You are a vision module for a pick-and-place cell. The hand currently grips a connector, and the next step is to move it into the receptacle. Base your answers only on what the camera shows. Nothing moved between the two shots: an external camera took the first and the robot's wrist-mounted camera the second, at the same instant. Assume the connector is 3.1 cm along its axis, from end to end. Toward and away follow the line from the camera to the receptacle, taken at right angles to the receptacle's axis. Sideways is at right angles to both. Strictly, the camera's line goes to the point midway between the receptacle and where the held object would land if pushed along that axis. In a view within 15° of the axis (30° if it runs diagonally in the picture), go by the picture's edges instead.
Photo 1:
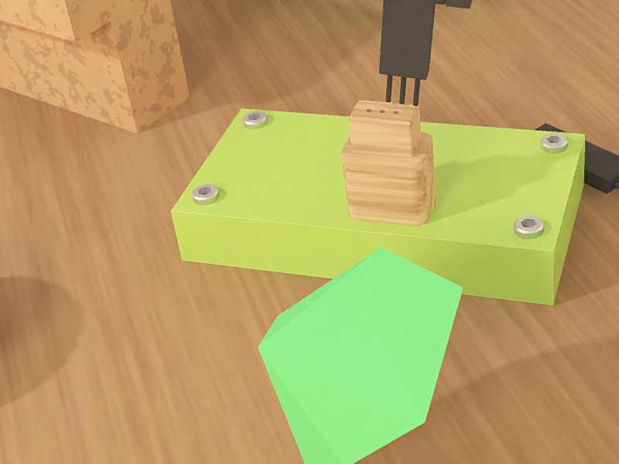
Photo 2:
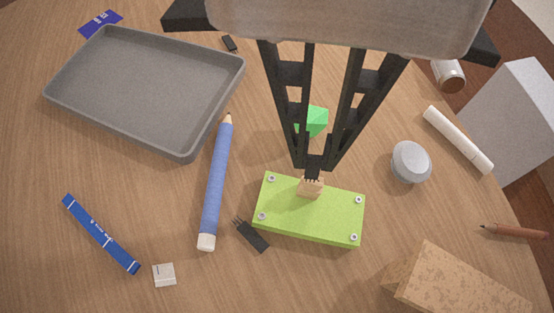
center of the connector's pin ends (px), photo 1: (401,102)
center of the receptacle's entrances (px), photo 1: (383,110)
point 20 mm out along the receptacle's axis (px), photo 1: (374,11)
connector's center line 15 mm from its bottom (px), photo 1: (407,31)
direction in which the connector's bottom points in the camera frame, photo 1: [-0.01, 0.76, 0.65]
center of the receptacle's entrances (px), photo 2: (314,180)
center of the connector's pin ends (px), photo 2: (310,181)
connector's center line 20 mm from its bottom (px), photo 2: (312,166)
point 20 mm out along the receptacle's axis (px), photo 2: (322,166)
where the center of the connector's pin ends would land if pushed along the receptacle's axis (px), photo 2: (309,182)
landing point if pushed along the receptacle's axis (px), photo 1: (402,105)

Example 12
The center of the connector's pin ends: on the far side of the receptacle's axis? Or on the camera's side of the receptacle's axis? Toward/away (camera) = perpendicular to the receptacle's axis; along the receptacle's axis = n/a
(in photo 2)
camera's side

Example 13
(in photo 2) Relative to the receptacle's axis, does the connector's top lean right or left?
left

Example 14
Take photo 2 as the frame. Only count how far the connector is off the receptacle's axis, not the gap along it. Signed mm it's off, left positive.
2.0 mm

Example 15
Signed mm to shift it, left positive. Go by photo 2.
-2.0 mm

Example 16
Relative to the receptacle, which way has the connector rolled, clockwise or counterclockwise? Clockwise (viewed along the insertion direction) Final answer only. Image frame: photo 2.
counterclockwise

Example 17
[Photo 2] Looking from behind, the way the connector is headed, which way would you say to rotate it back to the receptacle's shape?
Clockwise.

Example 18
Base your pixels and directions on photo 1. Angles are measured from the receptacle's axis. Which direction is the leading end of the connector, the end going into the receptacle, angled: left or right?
left
